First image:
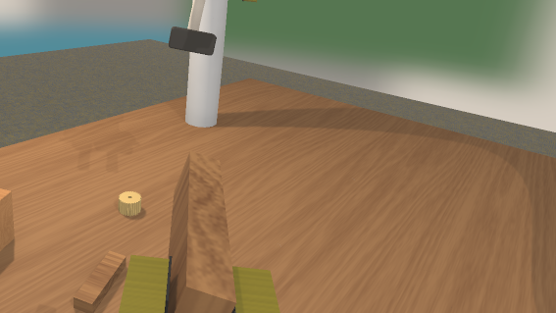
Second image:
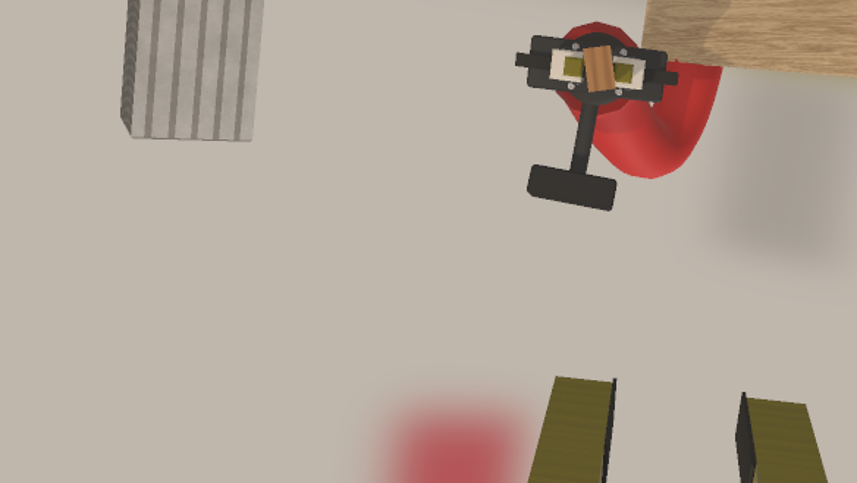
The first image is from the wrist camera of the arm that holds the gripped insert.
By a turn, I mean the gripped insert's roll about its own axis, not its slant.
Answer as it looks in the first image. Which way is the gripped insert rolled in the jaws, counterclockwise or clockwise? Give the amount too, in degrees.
14.5° clockwise
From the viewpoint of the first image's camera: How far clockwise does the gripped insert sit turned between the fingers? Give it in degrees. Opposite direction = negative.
14.5
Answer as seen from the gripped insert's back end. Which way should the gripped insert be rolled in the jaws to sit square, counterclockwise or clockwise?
Counterclockwise
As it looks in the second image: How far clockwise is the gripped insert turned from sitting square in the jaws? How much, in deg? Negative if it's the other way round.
-14.5
